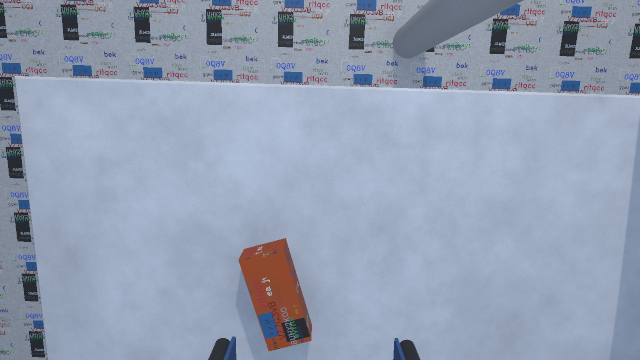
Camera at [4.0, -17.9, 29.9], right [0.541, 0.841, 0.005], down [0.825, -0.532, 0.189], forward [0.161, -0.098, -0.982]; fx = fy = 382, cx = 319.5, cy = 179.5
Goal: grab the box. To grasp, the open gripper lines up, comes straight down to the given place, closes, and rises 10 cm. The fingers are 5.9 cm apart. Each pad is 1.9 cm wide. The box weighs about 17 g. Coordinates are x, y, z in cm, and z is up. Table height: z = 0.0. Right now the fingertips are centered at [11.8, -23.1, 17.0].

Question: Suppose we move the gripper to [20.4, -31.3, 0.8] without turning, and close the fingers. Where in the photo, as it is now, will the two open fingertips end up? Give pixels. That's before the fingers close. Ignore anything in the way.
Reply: [256, 357] and [325, 358]

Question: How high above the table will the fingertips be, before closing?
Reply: 0.8 cm

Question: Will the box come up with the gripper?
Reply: No.

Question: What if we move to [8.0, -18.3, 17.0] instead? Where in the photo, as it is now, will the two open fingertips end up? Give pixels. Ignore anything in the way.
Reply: [285, 209] and [454, 211]

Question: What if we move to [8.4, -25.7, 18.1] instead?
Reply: [111, 342] and [284, 344]
